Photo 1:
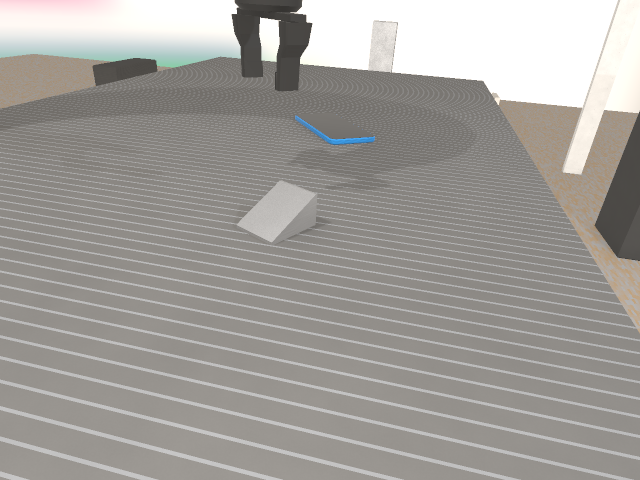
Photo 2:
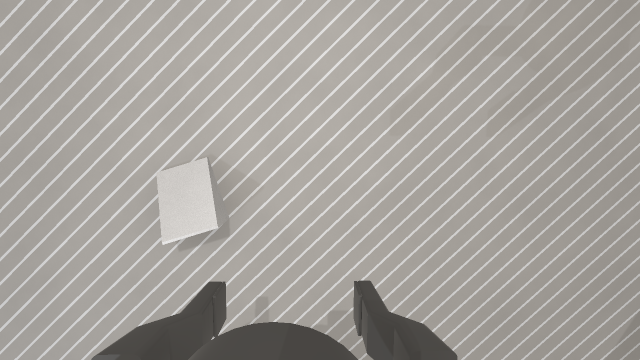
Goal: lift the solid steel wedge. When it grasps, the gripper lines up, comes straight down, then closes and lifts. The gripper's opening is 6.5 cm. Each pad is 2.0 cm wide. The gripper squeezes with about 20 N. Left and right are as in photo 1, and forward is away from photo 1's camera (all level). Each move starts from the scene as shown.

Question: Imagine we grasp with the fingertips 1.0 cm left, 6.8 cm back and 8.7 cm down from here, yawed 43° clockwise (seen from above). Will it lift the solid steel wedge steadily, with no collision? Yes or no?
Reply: No

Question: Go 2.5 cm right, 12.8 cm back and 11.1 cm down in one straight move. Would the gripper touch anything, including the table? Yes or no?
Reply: Yes

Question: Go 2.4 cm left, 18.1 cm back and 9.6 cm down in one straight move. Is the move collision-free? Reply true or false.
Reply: true

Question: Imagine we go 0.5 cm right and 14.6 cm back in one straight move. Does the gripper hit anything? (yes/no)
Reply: no

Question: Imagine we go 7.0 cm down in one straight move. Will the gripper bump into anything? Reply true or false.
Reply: false
